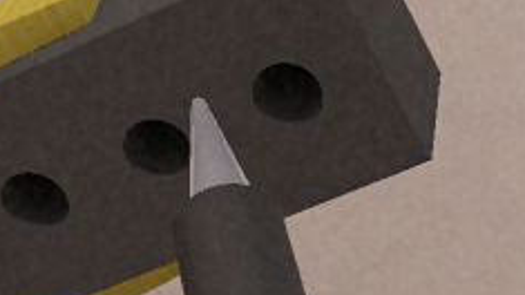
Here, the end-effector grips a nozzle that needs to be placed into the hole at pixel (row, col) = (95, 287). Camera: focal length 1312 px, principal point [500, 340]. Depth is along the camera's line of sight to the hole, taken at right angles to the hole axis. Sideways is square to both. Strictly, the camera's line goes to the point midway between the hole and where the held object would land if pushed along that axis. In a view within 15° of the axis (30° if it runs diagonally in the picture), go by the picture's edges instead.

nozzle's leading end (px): [198, 103]
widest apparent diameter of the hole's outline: 73 px
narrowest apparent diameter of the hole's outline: 63 px
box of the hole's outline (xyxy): [252, 62, 323, 127]
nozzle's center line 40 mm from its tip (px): [234, 250]
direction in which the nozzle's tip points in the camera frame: [-0.29, -0.66, 0.69]
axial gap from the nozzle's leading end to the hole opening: 6.7 mm
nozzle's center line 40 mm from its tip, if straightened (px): [144, 227]
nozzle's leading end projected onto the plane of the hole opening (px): [206, 86]
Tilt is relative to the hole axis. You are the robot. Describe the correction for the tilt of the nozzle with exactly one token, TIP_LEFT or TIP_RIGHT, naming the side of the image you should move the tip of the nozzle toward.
TIP_RIGHT
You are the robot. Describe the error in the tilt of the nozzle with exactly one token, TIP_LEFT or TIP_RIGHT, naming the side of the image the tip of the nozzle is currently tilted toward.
TIP_LEFT
